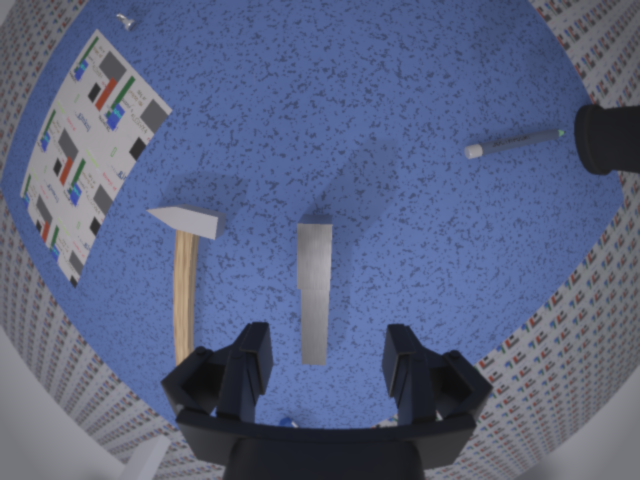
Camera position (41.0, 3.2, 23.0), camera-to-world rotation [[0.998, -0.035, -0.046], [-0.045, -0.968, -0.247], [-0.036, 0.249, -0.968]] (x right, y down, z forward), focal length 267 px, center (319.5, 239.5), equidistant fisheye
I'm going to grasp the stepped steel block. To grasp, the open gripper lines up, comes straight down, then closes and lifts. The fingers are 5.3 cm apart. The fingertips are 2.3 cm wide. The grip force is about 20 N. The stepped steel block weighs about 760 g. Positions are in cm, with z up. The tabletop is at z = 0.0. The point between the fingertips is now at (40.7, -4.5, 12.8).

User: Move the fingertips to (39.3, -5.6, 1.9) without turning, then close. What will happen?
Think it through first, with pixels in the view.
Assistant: Open fingertips: (283, 279) and (344, 280)
Their height above the table: 1.9 cm
Way in: clear.
The fingers overlap it by 2.5 cm from their tips.
Width at the pads: 2.5 cm
Once gripped, the pads press on it head-on.
Weight: about 760 g
Center of mass: (315, 282), 0.9 cm horizontally from the middle of where it's gripped
The pads can hold that.
Answer: It's held firmly, and lifts cleanly.

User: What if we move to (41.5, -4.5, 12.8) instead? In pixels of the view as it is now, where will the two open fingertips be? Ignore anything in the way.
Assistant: (289, 344) and (401, 344)

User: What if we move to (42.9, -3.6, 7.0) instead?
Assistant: (321, 278) and (401, 278)

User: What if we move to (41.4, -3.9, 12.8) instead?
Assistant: (285, 334) and (399, 334)

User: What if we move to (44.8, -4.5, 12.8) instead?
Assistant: (359, 343) and (462, 336)
